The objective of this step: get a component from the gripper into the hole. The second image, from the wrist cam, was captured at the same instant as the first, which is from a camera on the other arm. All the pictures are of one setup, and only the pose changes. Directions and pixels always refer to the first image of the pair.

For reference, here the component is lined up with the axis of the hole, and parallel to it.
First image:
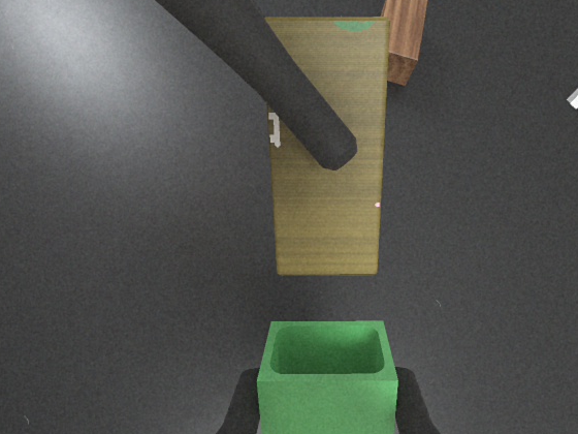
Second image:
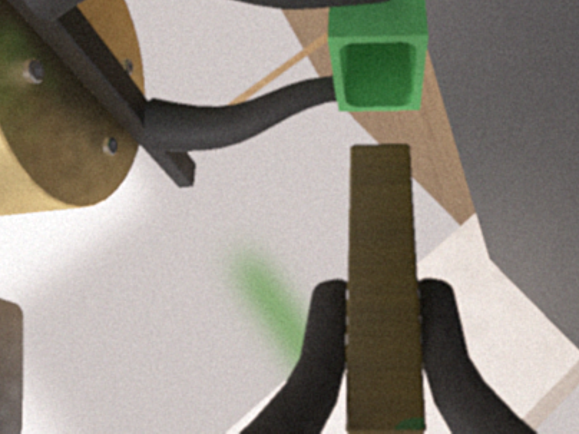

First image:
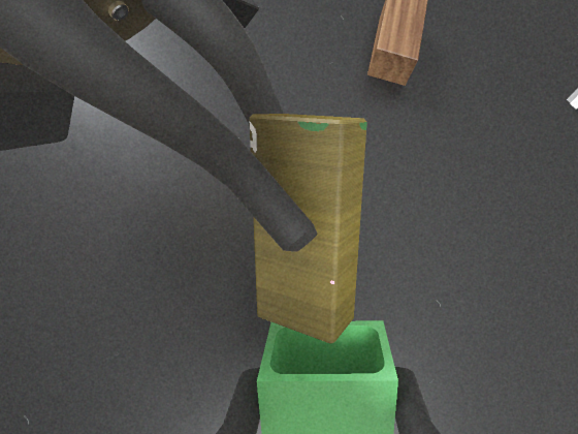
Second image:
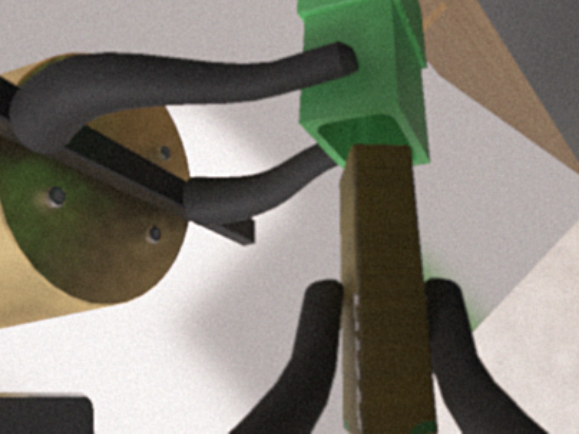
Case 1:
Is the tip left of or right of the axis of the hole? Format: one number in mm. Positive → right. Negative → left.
-5.3
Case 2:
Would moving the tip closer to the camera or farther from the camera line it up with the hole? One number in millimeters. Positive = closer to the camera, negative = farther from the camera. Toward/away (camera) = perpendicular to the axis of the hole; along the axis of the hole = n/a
2.3
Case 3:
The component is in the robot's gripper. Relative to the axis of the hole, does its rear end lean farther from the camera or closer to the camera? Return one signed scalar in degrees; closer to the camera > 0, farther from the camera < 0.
-1
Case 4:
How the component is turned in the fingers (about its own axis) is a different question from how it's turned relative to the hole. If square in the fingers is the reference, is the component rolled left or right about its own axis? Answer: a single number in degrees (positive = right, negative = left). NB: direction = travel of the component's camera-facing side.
-12

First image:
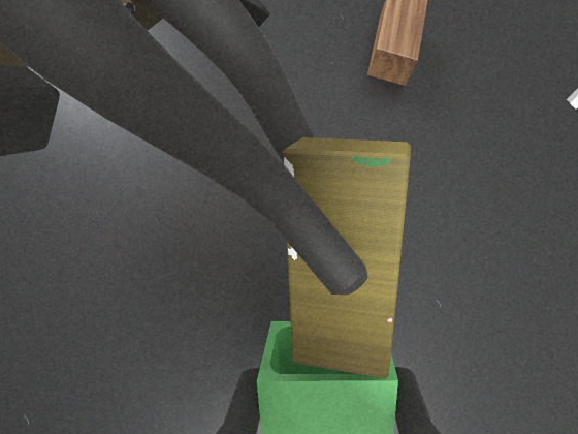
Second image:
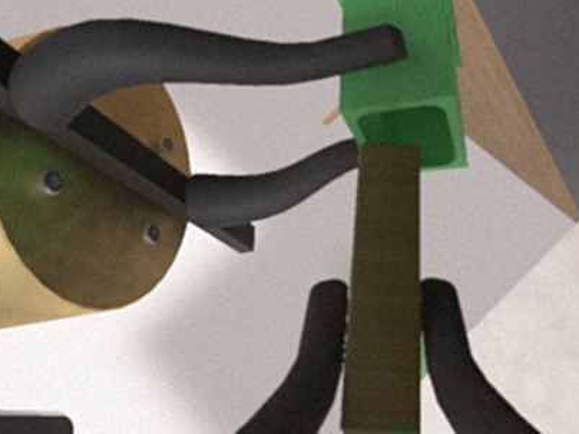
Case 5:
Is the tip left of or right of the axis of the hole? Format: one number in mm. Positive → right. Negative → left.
3.9
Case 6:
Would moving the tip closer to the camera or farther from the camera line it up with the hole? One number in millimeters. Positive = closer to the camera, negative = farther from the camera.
-5.3
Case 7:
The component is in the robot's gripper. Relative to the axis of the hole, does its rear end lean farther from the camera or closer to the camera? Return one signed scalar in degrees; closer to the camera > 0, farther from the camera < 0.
3
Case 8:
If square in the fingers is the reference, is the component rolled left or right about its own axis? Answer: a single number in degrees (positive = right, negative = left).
0

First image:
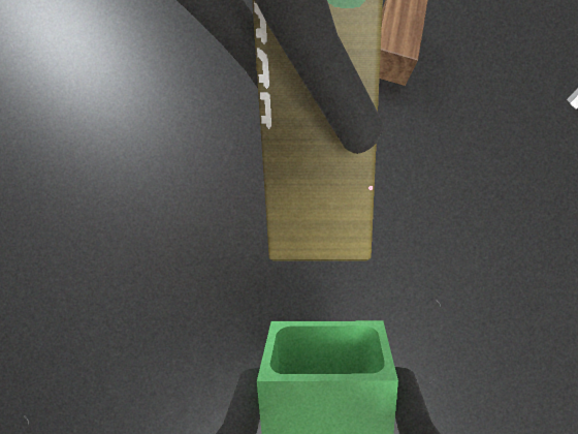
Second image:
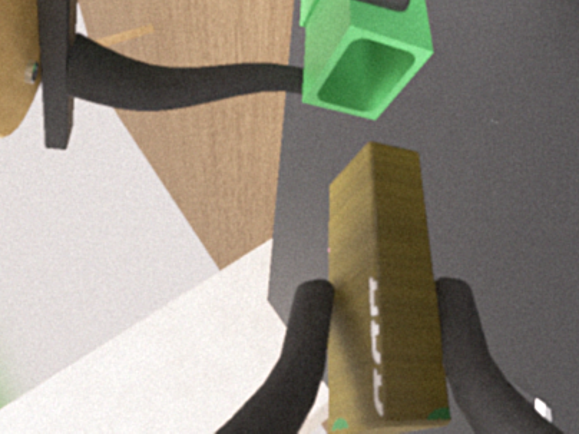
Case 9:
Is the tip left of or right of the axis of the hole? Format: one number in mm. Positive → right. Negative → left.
-1.4
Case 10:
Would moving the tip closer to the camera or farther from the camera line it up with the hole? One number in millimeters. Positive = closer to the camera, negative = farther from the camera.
0.2
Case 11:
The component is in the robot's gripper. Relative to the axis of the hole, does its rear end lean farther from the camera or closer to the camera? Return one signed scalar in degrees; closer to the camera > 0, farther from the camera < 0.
0
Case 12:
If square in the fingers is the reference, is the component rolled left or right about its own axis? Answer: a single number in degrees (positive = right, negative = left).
-28
